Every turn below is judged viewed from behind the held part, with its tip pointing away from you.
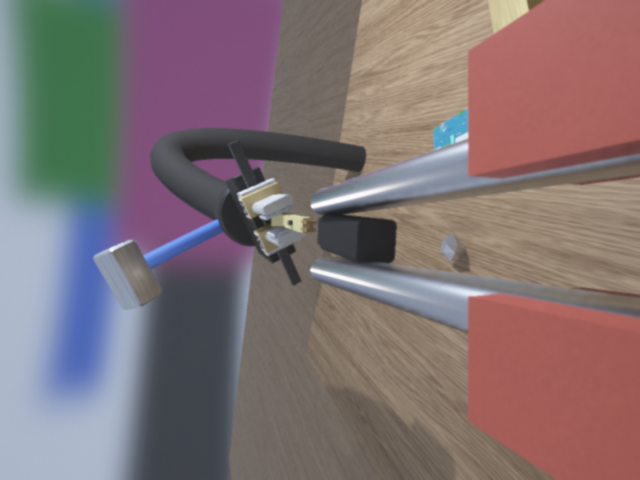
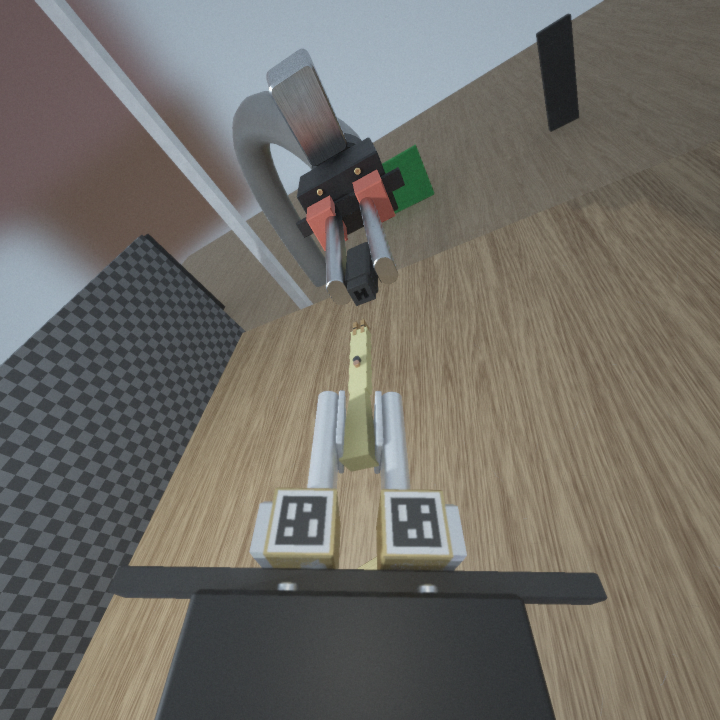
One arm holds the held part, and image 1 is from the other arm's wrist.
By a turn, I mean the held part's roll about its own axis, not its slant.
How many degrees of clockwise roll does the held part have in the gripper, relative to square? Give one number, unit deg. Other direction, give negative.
-26

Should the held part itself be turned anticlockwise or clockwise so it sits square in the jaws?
clockwise

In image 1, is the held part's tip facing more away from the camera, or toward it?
toward
